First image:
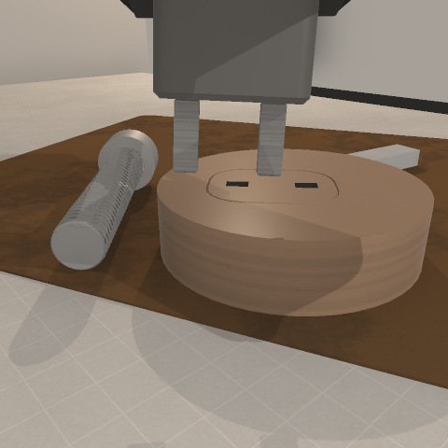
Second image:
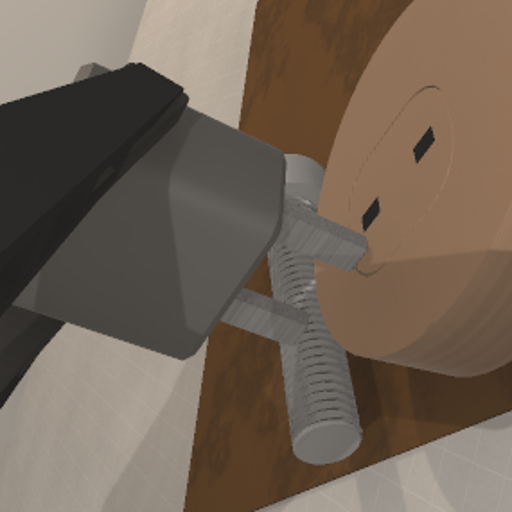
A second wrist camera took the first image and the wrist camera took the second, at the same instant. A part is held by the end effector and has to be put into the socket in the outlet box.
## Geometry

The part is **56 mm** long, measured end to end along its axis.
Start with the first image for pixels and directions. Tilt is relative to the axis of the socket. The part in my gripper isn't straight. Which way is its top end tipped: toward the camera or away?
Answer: Away from the camera.
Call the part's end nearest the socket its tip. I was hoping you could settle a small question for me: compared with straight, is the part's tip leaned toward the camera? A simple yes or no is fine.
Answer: Yes
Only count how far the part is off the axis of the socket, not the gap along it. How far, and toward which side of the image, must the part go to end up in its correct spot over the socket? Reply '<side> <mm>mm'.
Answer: right 13.0mm
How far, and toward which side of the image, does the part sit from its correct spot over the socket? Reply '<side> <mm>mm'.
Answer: left 13.0mm
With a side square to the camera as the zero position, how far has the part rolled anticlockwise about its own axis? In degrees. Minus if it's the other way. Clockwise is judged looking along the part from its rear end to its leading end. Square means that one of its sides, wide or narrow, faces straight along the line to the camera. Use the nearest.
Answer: 1.3
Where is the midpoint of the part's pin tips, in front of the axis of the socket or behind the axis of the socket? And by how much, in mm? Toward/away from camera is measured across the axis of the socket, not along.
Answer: In front, 24.4 mm
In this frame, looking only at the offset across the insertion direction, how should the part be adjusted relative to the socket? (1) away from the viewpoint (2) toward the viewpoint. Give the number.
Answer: 1
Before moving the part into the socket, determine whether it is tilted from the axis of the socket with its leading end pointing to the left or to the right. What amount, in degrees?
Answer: Left, 2.4 deg
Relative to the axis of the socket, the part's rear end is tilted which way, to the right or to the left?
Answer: Right
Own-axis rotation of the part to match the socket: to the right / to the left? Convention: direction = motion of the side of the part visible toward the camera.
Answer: Left
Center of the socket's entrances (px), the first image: [271, 184]
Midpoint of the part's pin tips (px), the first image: [227, 173]
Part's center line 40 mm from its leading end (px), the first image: [234, 9]
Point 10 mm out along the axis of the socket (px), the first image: [272, 154]
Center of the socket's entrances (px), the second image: [396, 180]
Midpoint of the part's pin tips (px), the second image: [330, 293]
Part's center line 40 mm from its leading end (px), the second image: [123, 211]
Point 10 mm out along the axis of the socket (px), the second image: [354, 166]
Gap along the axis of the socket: 11.3 mm
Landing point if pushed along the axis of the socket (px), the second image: [381, 306]
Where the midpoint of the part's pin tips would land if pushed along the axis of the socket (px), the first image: [227, 212]
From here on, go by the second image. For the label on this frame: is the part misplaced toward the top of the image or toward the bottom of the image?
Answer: Bottom
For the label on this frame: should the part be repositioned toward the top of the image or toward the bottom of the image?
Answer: Top
